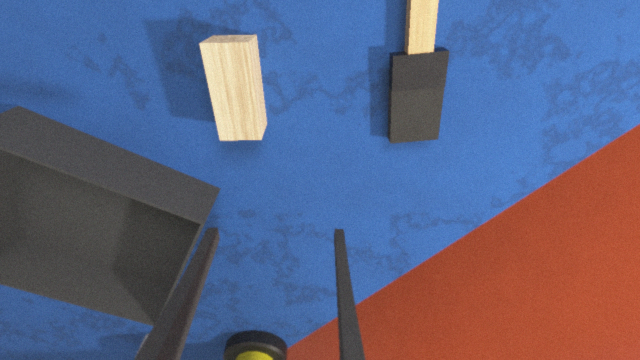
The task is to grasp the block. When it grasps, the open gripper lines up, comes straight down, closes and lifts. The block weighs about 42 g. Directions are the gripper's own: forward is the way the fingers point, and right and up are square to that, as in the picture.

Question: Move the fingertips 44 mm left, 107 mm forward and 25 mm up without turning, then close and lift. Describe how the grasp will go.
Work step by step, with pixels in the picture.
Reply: Open fingertips: (192, 111) and (272, 112)
Their height above the table: 21 mm
Way in: clear.
The fingers overlap it by 10 mm from their tips.
Width at the pads: 31 mm
Once gripped, the pads press on it head-on.
Weight: about 42 g
Center of mass: (237, 88), 16 mm horizontally from the middle of where it's gripped
The pads can hold that.
Answer: It's held firmly, and lifts cleanly.

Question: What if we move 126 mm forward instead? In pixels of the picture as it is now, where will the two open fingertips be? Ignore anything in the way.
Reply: (257, 132) and (328, 133)

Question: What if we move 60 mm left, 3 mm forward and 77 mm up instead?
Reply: (39, 81) and (192, 84)
